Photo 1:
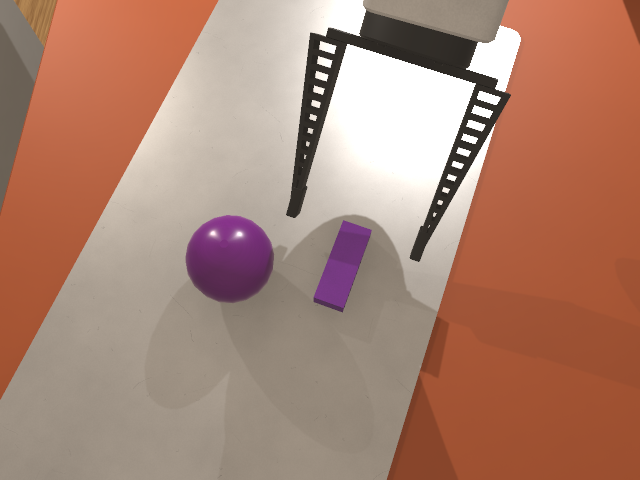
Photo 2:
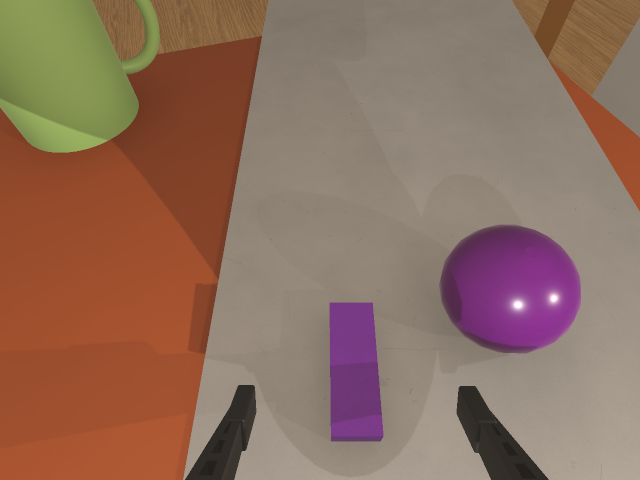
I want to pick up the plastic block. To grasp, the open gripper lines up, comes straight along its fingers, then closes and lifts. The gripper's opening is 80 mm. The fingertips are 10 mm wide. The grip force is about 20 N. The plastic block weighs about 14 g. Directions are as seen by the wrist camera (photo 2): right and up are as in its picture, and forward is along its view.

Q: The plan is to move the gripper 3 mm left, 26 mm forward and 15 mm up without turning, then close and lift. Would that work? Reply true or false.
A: true

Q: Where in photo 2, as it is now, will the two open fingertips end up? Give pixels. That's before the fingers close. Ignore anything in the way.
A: [258, 344] and [430, 344]

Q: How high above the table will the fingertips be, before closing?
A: 9 mm

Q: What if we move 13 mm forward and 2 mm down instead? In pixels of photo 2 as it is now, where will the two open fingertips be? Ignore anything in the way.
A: [260, 392] and [446, 393]

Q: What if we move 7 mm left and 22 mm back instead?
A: [225, 424] and [458, 426]

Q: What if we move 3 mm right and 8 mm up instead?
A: [263, 379] and [464, 379]

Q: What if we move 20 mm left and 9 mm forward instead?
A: [213, 390] and [402, 390]

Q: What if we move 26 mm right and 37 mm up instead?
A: [320, 306] and [522, 305]
